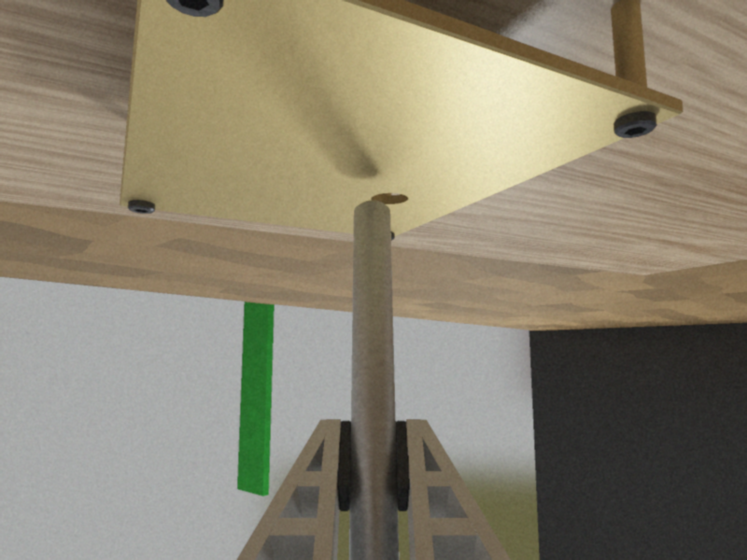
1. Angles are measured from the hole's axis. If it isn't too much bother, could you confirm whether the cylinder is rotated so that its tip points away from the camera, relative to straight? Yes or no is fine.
Yes
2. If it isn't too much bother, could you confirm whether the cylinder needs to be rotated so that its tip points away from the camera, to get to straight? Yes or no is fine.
No
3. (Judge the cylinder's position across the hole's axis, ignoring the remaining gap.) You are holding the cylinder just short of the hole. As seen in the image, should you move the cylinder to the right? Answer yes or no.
Yes
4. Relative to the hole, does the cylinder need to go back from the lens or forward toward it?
Back from the lens, 9.9 mm.
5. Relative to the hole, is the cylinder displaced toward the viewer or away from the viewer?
Toward the viewer
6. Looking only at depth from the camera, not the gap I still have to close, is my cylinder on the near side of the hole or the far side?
It's on the near side.
